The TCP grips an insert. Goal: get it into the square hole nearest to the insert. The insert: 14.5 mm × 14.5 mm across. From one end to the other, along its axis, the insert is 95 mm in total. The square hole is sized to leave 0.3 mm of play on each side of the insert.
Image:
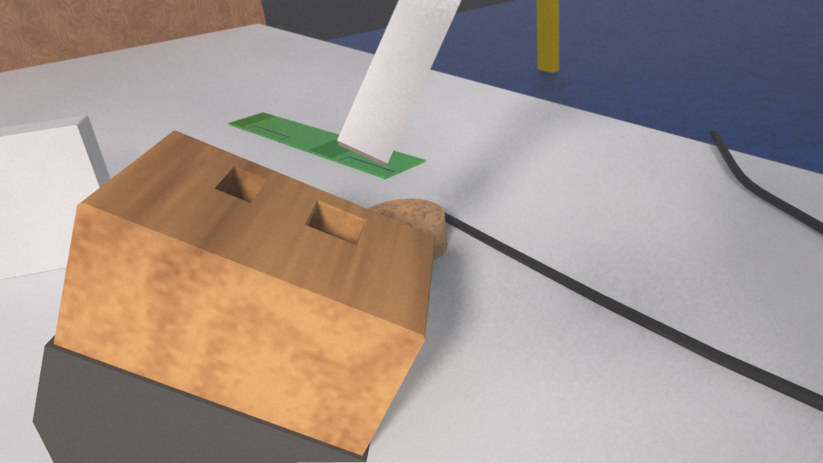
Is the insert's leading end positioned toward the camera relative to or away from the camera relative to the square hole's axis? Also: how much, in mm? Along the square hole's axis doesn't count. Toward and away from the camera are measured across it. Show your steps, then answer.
Tip at (361, 154), square hole at (337, 222)
Gap along the axis ≈ 22.8 mm
Pushed straight in, it lands at (334, 221)
Its miss has a component of 0.6 px toward the camera
Scale that way ≈ 1.69 px/mm
Offset = 0.6 / 1.69 = 0.4 mm
So: Toward, 0.4 mm
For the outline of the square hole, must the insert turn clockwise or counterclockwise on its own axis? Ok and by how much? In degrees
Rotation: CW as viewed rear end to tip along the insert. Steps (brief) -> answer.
Across its tip, its midline runs from (340, 145) to (382, 163)
Matched to the square hole, that would run from (340, 145) to (382, 163)
So it's rolled about 0°
So: 0°
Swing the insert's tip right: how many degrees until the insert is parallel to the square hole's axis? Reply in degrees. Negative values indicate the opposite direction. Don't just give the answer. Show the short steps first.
Tip at (361, 154)
30 mm back along its center line: (406, 52)
If it were straight, that would be at (402, 52)
The difference has a component of 4.1 px right
At about 3.86 px/mm, that's 4.1 / 3.86 = 1.1 mm
Its rear end leans asin(1.1 / 30) = 2° that way, so its tip points left
So: +2
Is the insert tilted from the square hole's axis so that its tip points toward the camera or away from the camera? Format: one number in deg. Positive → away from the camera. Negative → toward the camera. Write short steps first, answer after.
If it were straight, the insert would be seen about 67° from end-on
It's seen about 88° from end-on
Its rear end leans 88 - 67 = 21° away from the camera, so its tip points toward the camera
So: -21
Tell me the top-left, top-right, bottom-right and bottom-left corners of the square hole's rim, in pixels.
(319, 201), (365, 220), (357, 244), (307, 224)
